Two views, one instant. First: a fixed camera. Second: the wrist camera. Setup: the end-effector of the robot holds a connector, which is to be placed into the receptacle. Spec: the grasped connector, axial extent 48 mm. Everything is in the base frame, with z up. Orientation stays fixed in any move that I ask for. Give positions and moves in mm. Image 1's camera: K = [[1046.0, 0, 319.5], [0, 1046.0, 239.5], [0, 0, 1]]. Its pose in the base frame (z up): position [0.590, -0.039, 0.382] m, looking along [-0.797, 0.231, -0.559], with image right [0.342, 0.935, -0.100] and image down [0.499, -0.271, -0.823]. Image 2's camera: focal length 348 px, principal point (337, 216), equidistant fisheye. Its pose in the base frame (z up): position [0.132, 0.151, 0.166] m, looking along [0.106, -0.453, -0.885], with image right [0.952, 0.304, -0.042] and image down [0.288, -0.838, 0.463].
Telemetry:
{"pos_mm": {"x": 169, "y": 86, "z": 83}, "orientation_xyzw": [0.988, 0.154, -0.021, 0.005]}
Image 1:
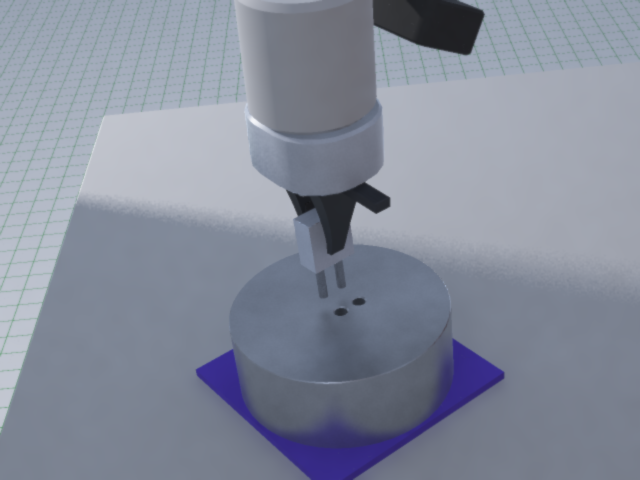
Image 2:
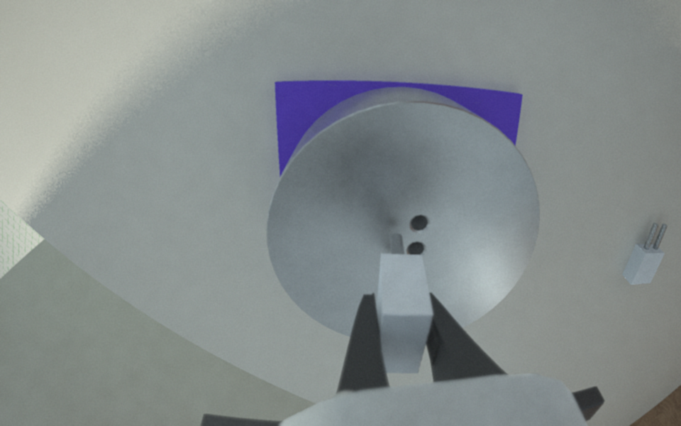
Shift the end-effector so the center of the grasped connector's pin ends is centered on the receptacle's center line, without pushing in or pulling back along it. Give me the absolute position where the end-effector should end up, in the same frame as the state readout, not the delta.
{"x": 177, "y": 92, "z": 83}

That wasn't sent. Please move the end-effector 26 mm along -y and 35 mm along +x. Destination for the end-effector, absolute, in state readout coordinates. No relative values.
{"x": 204, "y": 60, "z": 83}
